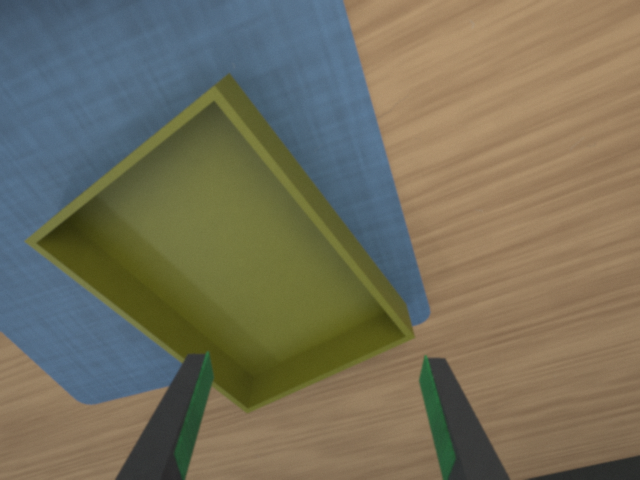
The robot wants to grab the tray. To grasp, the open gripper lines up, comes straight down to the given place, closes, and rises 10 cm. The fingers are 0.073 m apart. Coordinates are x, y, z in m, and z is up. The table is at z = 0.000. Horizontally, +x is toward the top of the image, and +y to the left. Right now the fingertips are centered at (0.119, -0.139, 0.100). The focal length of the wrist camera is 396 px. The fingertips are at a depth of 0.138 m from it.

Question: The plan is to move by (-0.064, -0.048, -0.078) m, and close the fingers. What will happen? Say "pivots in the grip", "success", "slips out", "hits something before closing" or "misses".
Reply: success
